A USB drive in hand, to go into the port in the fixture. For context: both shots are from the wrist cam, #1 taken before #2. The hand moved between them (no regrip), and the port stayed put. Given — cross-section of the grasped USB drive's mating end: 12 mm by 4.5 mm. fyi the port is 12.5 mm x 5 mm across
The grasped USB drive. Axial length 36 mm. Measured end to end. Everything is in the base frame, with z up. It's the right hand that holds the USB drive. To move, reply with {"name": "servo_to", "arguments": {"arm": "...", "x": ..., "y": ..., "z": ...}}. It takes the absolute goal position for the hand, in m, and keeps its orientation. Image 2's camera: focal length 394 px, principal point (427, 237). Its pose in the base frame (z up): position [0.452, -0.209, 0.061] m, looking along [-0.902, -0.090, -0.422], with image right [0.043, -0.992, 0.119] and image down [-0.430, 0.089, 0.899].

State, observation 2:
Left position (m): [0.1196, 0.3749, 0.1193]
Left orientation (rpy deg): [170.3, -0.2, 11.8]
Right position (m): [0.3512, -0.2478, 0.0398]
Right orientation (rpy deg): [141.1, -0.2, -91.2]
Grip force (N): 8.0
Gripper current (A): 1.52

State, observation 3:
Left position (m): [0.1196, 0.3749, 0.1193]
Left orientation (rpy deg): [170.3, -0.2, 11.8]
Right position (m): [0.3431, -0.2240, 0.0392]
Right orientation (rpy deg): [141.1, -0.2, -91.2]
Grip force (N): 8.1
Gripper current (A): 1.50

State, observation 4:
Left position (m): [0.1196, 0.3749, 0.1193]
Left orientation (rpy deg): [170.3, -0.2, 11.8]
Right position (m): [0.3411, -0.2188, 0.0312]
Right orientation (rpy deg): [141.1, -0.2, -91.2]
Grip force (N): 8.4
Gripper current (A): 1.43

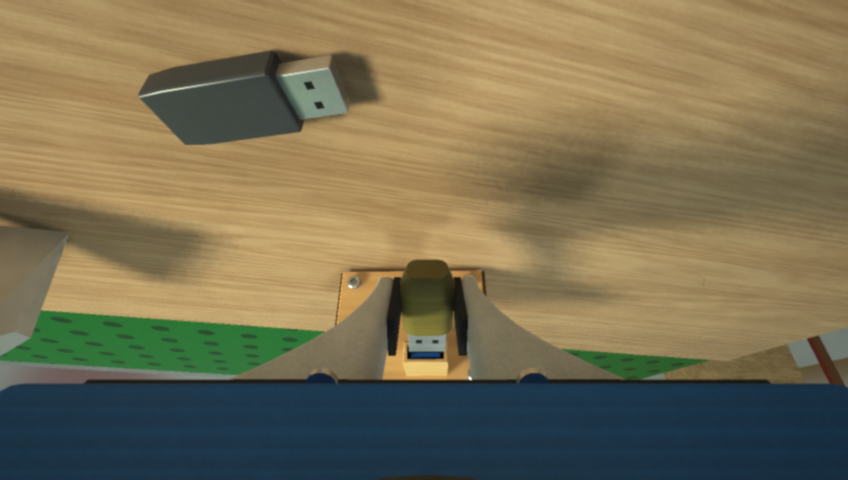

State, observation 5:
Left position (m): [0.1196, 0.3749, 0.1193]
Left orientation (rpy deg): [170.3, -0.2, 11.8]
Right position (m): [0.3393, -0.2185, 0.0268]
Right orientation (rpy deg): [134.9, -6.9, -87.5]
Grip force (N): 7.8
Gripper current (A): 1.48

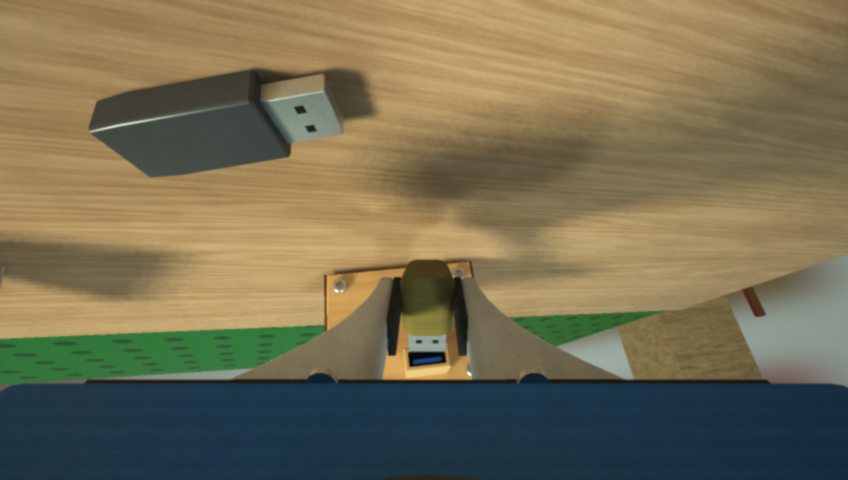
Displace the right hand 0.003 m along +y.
{"name": "servo_to", "arguments": {"arm": "right", "x": 0.3393, "y": -0.2155, "z": 0.0268}}
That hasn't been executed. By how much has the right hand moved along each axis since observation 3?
[-0.0038, 0.0055, -0.0124]
